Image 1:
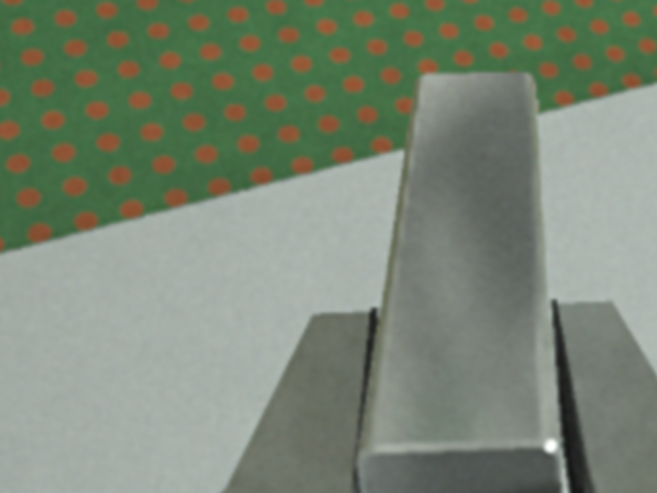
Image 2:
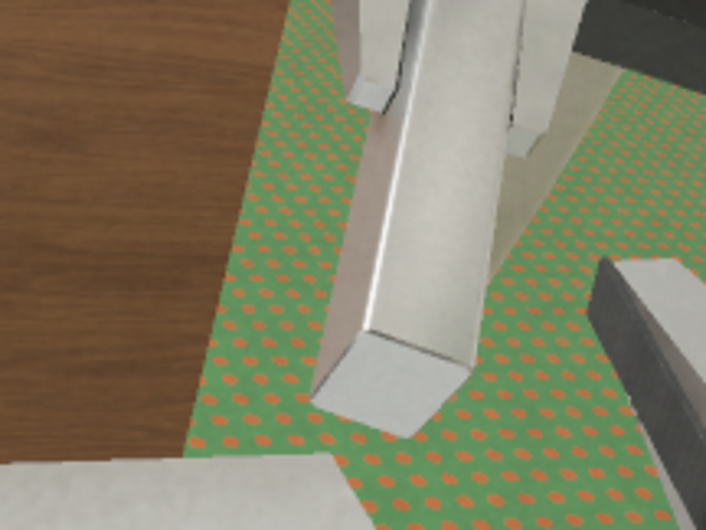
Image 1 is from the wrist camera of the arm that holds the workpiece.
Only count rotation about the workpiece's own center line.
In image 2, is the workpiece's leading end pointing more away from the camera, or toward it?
Toward
